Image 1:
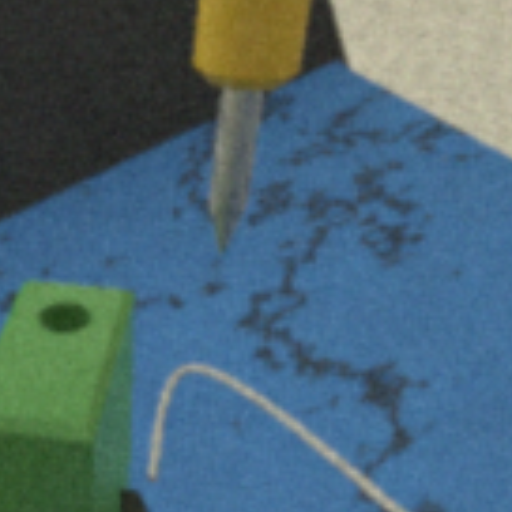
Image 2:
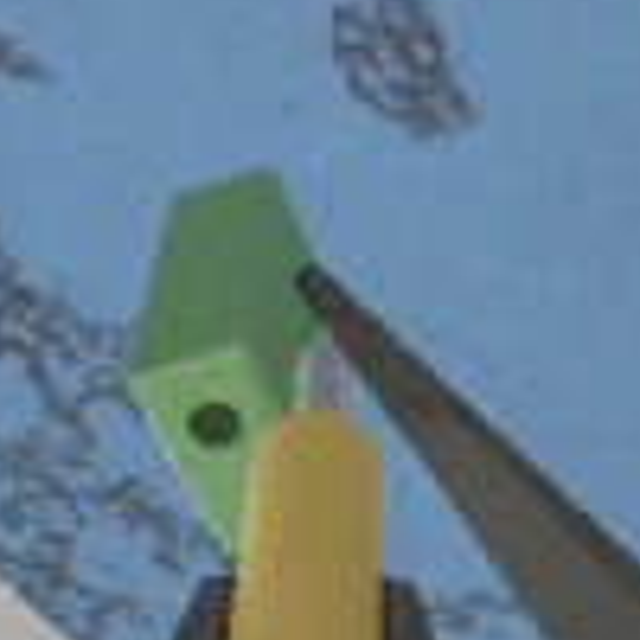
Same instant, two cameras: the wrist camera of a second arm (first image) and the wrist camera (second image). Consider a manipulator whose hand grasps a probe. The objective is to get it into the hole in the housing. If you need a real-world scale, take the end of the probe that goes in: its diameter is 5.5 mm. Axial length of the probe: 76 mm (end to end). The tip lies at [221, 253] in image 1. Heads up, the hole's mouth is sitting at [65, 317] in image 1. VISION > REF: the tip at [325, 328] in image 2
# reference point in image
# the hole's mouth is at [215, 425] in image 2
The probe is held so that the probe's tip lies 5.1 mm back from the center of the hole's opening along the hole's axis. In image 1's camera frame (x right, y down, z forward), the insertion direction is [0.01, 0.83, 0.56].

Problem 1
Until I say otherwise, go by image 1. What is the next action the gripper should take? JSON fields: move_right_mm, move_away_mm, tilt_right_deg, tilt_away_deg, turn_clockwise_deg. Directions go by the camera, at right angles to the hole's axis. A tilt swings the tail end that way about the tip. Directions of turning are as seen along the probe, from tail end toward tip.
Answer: {"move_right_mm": -22.6, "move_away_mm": -10.8, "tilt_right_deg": -3, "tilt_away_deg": -4, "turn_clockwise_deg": 0}
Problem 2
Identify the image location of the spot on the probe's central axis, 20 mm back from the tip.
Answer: [238, 122]
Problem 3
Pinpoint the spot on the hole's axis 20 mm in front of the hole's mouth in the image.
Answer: [61, 190]
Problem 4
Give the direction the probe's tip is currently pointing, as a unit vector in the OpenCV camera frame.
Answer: [-0.03, 0.86, 0.51]
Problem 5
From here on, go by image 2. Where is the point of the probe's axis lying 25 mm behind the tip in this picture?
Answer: [317, 447]
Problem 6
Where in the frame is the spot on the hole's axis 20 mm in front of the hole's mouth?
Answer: [198, 529]
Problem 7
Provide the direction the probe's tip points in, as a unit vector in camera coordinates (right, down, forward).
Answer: [0.01, -0.49, 0.87]
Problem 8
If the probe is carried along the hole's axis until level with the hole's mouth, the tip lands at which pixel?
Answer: [327, 304]
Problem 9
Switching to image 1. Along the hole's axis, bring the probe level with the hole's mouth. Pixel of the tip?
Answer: [218, 282]
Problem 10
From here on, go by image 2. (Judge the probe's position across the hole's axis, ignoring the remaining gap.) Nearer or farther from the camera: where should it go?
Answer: farther
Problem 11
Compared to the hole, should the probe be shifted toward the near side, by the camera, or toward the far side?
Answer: Toward the far side, 21.8 mm.
